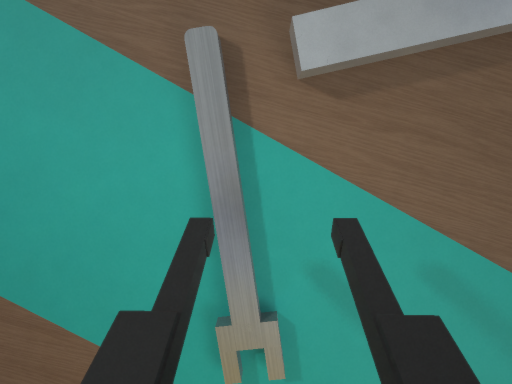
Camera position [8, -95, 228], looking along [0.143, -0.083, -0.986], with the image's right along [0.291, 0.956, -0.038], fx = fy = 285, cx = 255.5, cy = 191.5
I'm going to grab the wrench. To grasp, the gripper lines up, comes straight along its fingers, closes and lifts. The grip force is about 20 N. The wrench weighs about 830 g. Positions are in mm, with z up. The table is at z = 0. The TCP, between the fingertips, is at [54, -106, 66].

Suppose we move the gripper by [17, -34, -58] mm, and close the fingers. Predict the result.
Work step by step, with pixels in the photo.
Open fingertips: [194, 237] and [279, 237]
Their height above the table: 8 mm
Way in: clear.
The fingers overlap it by 8 mm from their tips.
Width at the pads: 25 mm
Once gripped, the pads press on it about 5° from head-on.
Weight: about 830 g
Center of mass: [233, 235]
The pads can hold that.
Answer: It's held firmly, and lifts cleanly.

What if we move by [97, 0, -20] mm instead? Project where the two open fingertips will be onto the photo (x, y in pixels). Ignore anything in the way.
[261, 346] and [360, 348]

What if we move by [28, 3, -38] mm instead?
[238, 245] and [333, 246]

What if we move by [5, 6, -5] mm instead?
[226, 229] and [341, 229]

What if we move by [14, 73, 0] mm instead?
[341, 215] and [463, 215]

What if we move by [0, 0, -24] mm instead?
[220, 216] and [323, 216]

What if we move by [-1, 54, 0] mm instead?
[301, 199] and [424, 199]

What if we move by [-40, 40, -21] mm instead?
[259, 141] and [370, 140]

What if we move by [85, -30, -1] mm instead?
[211, 361] and [318, 364]
